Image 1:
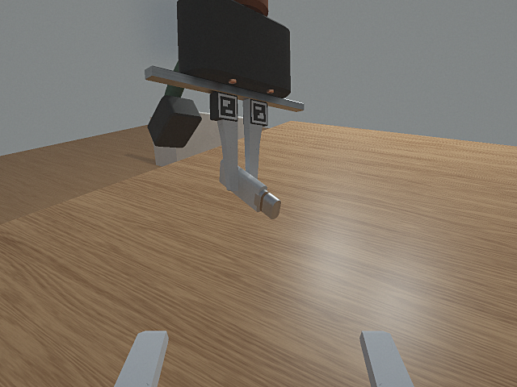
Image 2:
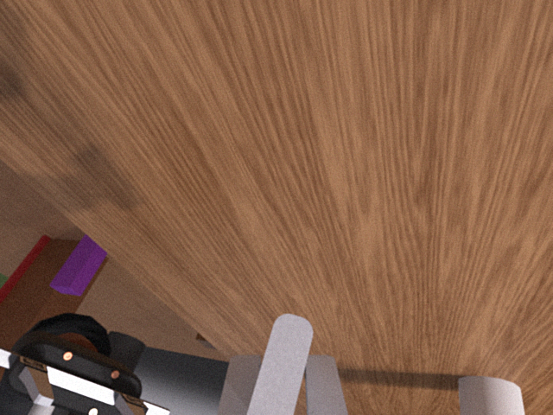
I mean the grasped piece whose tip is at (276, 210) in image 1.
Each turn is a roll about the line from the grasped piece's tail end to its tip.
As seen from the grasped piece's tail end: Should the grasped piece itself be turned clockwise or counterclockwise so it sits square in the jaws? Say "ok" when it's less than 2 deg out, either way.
Counterclockwise
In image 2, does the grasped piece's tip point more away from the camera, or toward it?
Away
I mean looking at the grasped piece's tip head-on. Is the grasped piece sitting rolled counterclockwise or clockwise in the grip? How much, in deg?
Counterclockwise, 17 deg
